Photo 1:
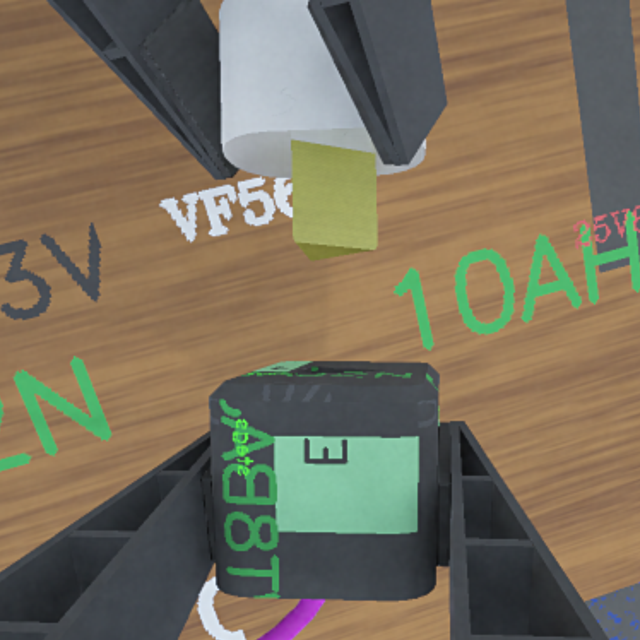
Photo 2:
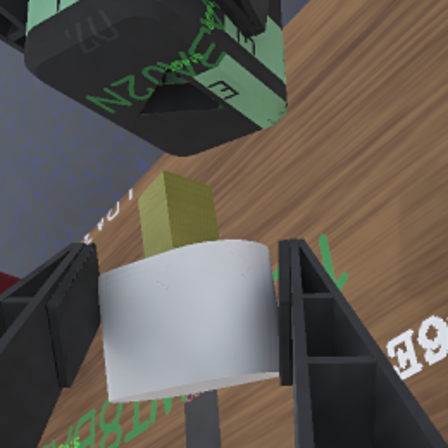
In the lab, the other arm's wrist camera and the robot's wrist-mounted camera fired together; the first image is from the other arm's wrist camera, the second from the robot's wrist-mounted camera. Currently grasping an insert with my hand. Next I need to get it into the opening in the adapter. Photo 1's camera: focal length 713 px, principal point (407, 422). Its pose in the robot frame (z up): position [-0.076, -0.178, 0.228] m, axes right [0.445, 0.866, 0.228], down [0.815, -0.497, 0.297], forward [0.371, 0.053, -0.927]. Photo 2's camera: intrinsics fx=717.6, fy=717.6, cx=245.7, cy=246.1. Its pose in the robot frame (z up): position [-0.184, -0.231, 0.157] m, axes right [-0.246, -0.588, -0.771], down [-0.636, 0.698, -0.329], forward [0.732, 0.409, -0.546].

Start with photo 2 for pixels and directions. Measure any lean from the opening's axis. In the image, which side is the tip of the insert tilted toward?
Left
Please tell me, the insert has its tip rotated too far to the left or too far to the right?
Too far to the left.
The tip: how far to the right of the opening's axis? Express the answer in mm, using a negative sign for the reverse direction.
-1.6
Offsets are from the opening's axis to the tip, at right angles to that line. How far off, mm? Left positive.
1.6 mm
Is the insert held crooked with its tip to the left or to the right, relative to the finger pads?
left
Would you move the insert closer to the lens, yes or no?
No
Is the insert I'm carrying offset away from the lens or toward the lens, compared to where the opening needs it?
It's offset toward the lens.
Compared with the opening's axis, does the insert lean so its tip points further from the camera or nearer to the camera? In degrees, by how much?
5.5° nearer
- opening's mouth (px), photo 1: (331, 370)
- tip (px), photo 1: (327, 251)
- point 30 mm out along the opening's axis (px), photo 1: (329, 214)
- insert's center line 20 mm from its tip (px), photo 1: (325, 145)
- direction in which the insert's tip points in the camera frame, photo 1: [0.02, 1.00, 0.01]
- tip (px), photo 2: (170, 184)
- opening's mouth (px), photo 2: (177, 98)
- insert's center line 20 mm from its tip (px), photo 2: (182, 274)
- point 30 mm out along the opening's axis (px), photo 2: (178, 219)
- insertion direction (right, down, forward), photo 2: [-0.04, -0.94, 0.35]
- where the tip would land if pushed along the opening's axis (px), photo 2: (170, 93)
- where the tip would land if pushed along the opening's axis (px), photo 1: (328, 371)
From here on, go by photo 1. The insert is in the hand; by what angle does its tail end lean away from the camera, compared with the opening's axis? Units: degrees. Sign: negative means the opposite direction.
8.8
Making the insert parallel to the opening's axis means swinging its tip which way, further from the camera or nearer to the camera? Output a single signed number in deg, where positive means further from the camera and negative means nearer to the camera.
8.8
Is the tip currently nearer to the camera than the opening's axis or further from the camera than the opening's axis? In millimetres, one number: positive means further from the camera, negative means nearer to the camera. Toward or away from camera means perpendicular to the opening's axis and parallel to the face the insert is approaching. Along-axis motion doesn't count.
-2.6
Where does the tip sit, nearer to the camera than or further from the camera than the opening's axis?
nearer
